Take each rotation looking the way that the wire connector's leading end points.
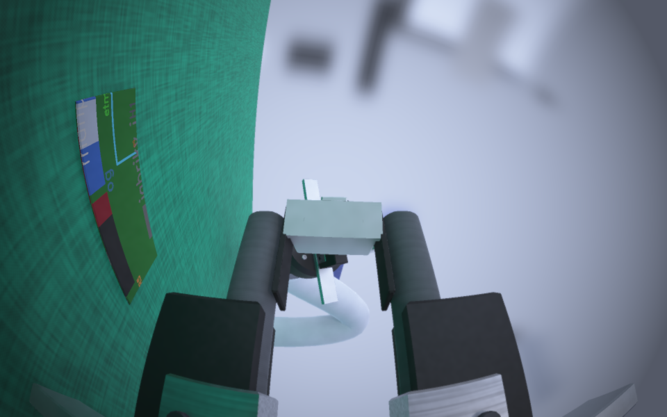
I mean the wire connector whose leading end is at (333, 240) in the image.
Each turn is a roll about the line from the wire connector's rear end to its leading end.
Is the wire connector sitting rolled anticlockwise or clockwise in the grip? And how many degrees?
clockwise, 2.1°
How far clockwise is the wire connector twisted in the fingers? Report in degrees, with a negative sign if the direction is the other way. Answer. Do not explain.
2.1
